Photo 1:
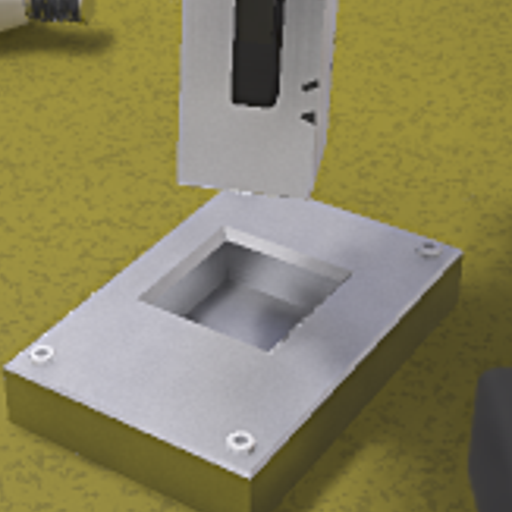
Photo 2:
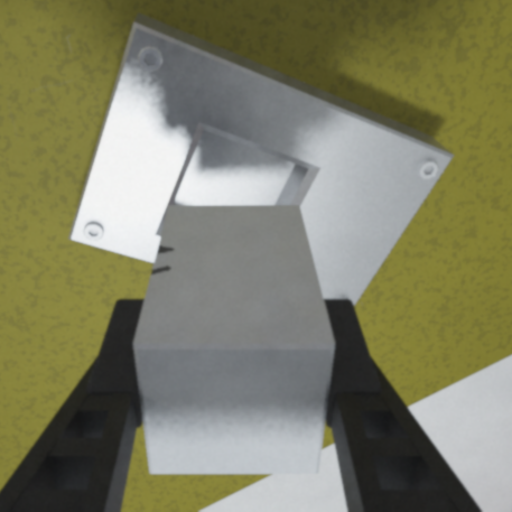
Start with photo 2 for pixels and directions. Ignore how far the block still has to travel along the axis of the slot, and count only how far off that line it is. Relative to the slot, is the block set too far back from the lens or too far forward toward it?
Too far forward toward the lens, 1.4 mm.
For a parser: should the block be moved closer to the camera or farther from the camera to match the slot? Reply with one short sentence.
It should be moved farther from the camera.
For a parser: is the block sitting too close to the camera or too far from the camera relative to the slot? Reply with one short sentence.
It is too close to the camera.
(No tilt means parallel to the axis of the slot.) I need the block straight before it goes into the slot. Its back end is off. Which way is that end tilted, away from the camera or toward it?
Toward the camera.
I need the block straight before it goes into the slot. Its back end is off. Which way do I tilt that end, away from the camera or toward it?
Away from the camera.
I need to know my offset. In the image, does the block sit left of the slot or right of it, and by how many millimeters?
Left of it, 2.8 mm
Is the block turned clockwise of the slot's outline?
No.
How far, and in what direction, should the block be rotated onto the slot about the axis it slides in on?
23 degrees clockwise
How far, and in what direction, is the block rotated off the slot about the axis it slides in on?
23 degrees counterclockwise
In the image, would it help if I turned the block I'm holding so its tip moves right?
No
